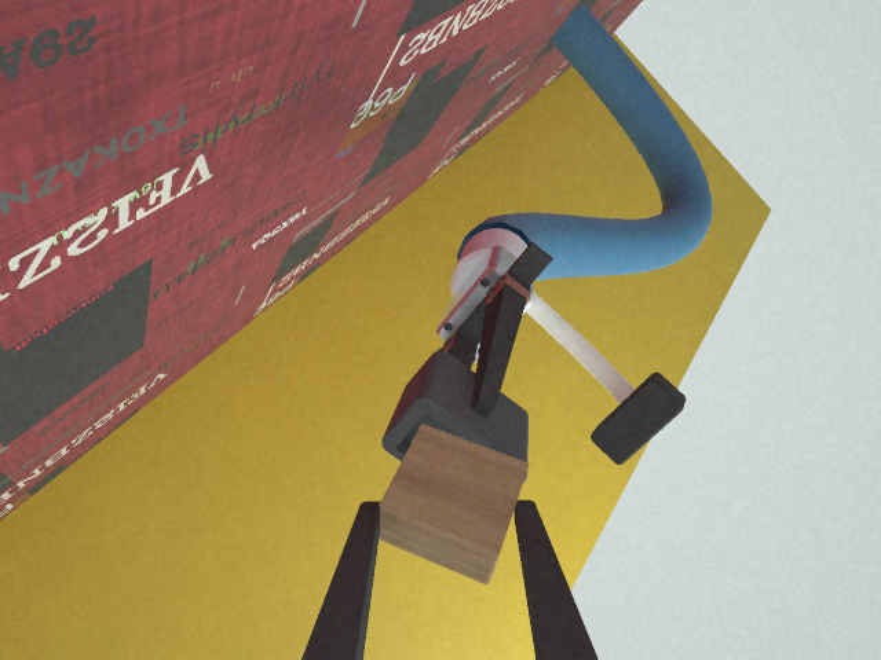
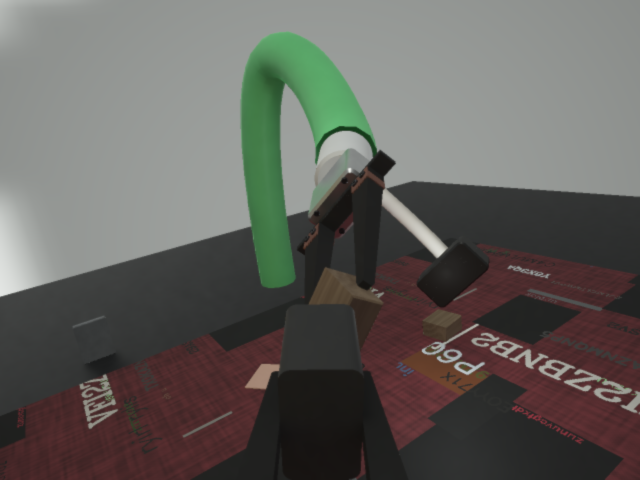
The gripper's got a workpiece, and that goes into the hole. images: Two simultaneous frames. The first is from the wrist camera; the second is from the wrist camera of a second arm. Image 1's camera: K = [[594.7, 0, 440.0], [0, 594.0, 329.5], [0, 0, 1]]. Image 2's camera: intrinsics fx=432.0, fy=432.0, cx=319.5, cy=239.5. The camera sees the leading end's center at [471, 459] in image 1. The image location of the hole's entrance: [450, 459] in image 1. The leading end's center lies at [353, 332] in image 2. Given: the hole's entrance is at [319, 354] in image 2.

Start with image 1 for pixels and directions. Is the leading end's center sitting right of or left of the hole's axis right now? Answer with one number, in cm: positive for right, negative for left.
0.66
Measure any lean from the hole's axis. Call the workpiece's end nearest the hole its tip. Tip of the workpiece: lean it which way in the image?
Left
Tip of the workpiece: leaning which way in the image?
Right
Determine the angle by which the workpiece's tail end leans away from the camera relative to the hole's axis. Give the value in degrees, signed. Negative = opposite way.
20
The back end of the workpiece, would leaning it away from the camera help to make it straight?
No
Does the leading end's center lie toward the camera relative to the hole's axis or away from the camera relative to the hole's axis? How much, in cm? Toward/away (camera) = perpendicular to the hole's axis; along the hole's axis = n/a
toward, 1.40 cm
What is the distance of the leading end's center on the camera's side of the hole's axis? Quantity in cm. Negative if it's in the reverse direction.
1.40
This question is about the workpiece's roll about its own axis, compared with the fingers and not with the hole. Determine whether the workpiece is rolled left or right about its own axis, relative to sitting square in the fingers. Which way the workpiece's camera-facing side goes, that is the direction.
right
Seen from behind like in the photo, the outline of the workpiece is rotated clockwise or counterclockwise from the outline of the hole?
counterclockwise
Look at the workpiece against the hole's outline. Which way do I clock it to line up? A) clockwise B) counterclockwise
A
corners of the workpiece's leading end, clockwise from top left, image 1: [425, 424], [526, 462], [516, 492], [421, 456]
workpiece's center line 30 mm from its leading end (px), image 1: [436, 541]
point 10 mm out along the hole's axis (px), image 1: [446, 477]
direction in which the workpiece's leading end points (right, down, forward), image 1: [0.36, -0.61, 0.70]
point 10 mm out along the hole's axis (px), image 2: [319, 340]
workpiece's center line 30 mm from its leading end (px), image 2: [327, 301]
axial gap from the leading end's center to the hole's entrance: 1.70 cm
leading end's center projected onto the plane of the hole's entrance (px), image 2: [356, 355]
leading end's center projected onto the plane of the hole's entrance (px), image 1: [476, 430]
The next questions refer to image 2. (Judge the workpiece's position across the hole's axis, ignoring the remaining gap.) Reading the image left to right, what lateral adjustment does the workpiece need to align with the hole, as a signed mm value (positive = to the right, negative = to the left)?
-15.4 mm
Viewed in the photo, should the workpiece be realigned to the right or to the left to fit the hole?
Left
